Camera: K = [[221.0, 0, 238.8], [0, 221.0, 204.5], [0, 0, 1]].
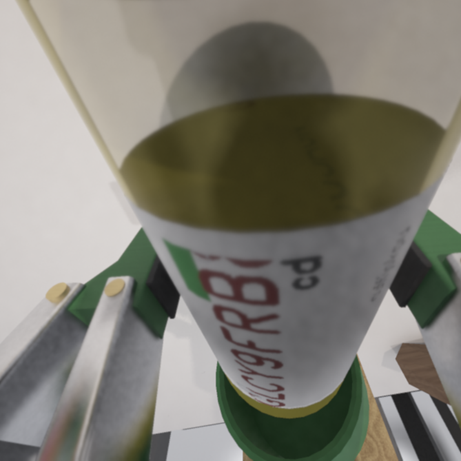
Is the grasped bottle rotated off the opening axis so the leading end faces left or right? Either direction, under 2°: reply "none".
Left
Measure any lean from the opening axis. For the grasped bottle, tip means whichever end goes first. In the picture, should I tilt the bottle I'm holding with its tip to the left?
No
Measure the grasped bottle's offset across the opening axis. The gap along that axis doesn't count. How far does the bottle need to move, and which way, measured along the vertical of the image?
6.8 mm toward the bottom
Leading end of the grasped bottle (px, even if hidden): (279, 334)
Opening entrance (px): (280, 361)
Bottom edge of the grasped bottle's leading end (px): (290, 412)
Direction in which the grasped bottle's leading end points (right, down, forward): [0.14, 0.78, 0.61]
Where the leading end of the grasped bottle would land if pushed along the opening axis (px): (287, 345)
